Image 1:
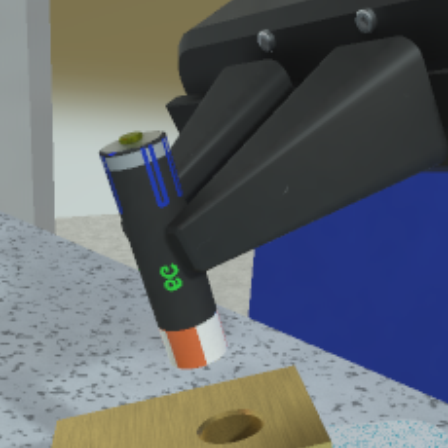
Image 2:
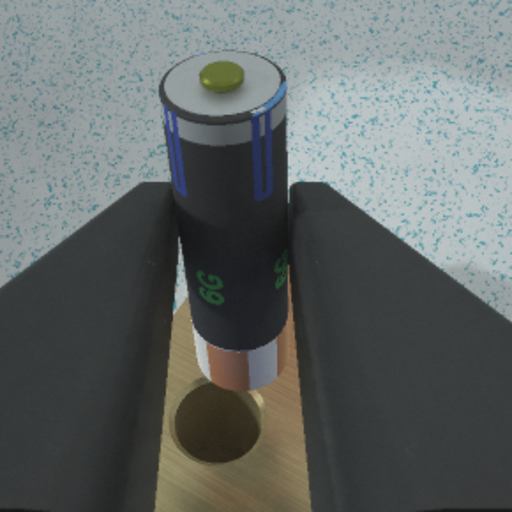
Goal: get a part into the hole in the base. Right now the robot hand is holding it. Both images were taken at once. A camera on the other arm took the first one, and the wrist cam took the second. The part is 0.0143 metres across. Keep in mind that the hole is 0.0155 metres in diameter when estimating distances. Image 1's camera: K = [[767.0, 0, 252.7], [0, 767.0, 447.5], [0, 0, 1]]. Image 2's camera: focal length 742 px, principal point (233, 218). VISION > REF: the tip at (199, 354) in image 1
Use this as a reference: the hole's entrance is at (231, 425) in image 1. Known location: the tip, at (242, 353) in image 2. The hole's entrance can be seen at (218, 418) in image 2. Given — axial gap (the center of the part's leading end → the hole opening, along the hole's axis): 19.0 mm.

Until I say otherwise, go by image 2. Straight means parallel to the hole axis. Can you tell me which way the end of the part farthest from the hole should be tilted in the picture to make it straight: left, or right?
Right

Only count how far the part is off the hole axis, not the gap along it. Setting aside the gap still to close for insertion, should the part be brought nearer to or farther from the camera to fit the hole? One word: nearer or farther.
nearer

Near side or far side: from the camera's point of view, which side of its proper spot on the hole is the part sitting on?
Far side

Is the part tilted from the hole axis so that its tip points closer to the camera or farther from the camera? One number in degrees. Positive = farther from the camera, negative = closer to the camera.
-5

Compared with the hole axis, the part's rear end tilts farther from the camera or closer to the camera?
farther

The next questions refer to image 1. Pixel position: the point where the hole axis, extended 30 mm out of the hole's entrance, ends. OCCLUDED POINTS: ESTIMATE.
(204, 312)

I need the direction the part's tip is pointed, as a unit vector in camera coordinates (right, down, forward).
[0.23, 0.80, 0.55]

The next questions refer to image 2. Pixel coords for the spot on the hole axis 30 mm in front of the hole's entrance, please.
(211, 323)

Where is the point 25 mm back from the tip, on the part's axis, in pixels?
(234, 241)

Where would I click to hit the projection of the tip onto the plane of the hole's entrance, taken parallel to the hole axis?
(243, 410)

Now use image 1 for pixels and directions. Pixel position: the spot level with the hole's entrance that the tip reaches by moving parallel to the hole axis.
(216, 423)

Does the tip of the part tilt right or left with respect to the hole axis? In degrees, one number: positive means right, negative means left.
3

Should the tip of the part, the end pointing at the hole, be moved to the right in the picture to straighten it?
No

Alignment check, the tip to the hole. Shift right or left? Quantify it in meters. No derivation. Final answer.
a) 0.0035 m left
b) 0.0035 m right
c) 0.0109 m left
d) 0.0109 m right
b

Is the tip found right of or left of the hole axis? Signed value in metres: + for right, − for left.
-0.0035
